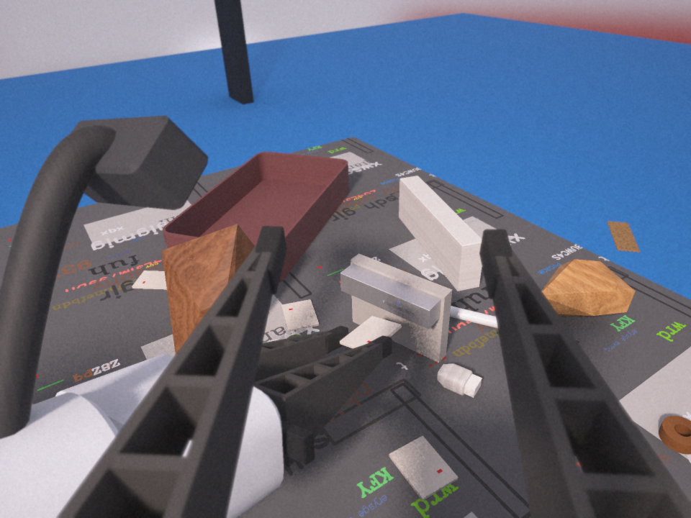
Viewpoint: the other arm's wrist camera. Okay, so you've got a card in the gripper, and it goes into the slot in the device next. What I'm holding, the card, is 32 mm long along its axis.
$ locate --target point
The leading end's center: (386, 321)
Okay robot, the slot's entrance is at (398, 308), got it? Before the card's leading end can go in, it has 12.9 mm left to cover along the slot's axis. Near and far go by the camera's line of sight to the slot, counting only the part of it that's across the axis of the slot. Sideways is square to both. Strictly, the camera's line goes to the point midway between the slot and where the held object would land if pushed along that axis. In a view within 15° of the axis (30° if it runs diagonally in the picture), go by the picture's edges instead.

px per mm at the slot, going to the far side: 1.0
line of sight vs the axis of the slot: 48.6°
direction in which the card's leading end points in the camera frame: [0.66, -0.42, 0.63]
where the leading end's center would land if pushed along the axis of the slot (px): (397, 310)
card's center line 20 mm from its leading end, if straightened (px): (368, 338)
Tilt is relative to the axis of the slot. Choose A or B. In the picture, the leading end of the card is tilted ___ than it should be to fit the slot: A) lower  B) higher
A
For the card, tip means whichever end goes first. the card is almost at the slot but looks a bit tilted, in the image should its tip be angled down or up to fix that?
its tip should be angled up.
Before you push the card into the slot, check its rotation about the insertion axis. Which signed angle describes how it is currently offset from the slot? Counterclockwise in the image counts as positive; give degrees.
+12.7°
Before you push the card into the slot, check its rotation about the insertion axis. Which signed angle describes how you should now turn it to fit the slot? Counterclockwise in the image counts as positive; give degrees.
-12.7°
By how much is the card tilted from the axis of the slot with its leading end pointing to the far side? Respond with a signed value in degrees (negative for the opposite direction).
-1.7
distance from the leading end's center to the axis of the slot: 2.4 mm
